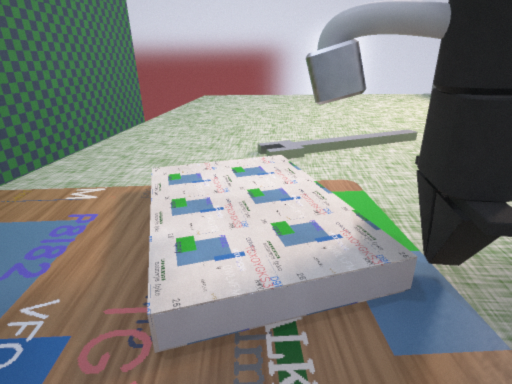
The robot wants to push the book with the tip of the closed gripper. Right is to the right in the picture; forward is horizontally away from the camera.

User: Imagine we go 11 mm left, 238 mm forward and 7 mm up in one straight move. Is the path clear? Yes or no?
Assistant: Yes
